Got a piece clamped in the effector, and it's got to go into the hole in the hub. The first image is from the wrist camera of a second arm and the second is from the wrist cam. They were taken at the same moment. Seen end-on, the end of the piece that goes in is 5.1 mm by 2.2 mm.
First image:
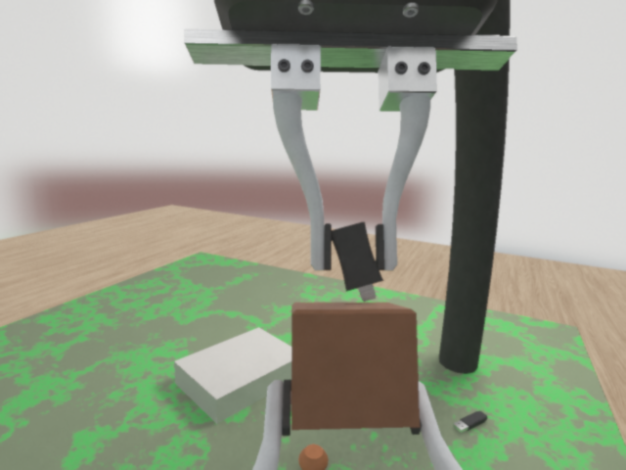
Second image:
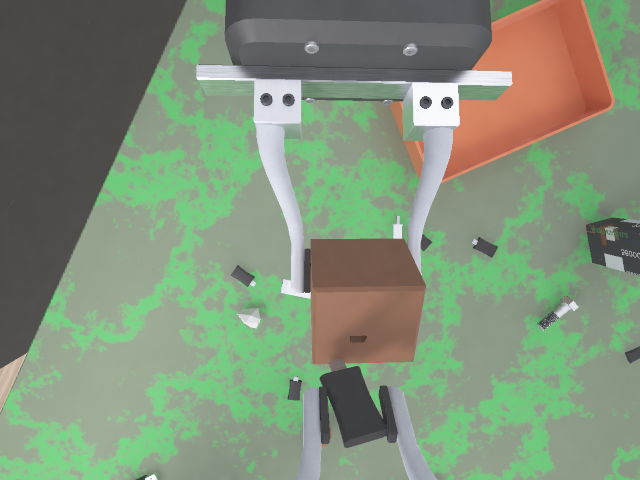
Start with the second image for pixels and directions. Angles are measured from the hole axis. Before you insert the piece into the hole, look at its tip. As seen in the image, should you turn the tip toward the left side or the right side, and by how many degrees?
The right side, 14 degrees
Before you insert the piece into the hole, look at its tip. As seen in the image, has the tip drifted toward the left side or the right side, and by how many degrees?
The left side, 14 degrees
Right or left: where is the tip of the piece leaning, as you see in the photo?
left
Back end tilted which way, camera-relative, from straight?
Away from the camera.
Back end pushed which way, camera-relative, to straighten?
Toward the camera.
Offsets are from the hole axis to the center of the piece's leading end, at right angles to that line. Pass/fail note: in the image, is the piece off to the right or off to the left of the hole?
Off to the left
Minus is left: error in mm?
-8.1 mm
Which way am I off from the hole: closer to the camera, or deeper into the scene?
Deeper into the scene.
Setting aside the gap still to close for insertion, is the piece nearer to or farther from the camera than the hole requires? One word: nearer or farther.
farther
